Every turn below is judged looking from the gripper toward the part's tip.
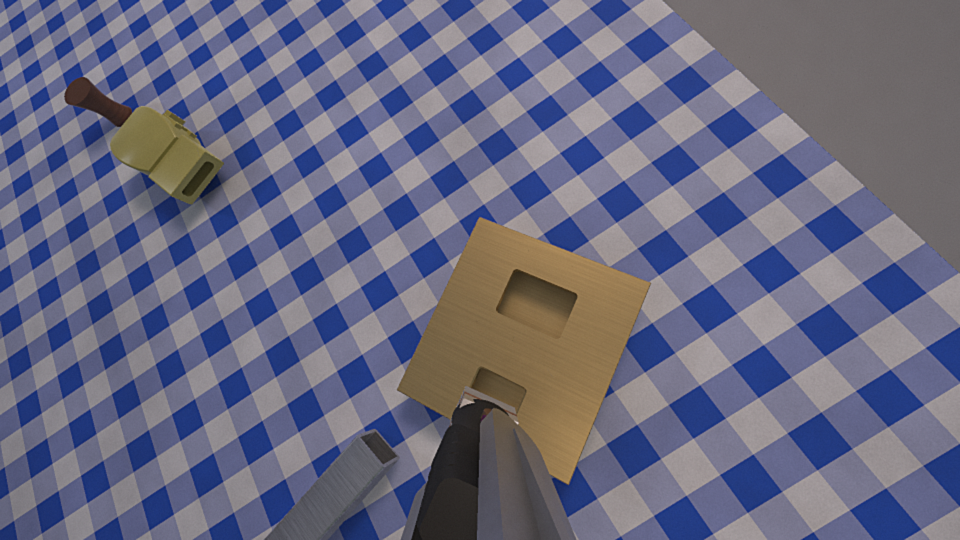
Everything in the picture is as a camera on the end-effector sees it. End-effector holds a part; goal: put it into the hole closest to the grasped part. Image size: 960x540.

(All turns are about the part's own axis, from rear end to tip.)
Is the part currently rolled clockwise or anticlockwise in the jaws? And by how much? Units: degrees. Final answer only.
18° anticlockwise
